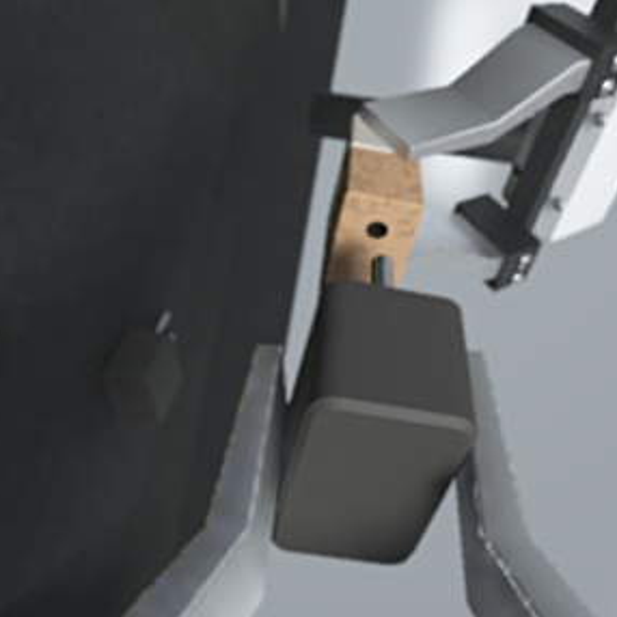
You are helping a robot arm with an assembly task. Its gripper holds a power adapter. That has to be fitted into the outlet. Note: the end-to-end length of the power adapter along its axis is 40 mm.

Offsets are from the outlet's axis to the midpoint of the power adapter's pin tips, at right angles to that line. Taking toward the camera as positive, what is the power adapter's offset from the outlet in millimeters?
2.0 mm
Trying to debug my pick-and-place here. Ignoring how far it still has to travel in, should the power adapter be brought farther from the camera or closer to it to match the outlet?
Farther
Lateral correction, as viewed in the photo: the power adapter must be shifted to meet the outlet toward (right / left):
Left
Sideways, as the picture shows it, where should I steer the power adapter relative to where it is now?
Further left
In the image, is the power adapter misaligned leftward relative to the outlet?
No
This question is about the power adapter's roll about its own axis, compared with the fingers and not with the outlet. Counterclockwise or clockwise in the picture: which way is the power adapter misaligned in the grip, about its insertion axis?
clockwise
